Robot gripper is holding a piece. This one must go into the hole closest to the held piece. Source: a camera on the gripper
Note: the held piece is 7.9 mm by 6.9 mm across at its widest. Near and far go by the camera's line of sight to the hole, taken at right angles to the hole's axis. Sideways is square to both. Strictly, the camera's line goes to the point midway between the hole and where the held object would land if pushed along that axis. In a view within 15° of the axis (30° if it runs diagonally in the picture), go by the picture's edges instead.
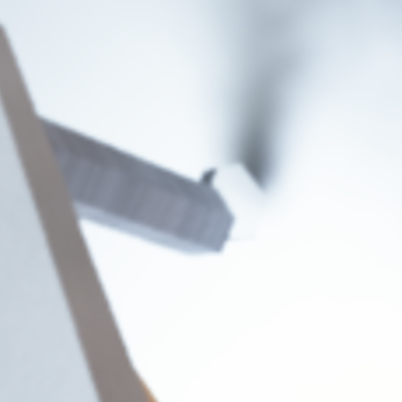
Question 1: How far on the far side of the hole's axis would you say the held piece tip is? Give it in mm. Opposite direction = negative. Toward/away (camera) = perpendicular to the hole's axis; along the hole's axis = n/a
-1
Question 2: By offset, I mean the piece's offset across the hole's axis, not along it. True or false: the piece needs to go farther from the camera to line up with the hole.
True
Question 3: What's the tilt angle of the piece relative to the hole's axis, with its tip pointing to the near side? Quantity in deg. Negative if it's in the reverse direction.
1.6
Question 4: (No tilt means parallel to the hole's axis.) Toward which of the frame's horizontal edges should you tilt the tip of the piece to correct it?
Toward the top edge
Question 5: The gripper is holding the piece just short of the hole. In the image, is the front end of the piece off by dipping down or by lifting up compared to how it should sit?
down
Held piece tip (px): [204, 223]
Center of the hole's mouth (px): [228, 203]
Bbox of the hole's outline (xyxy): [192, 164, 265, 242]
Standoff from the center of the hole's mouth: 9 mm
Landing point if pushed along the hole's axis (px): [237, 215]
